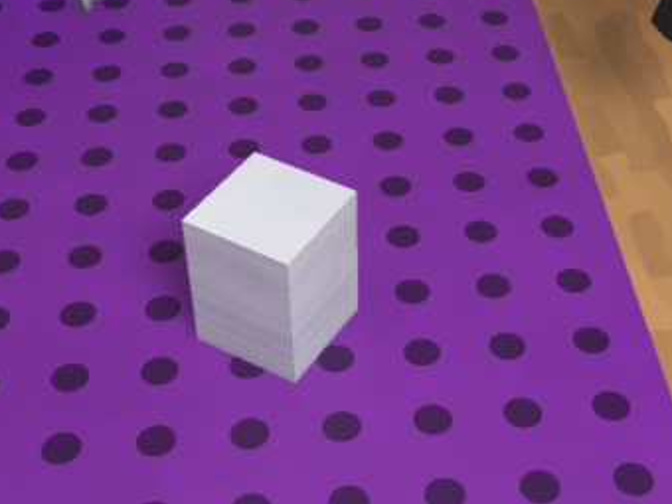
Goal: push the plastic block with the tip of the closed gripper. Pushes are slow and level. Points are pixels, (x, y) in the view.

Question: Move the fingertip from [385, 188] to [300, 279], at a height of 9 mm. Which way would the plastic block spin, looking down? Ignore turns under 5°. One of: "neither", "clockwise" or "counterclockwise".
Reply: neither
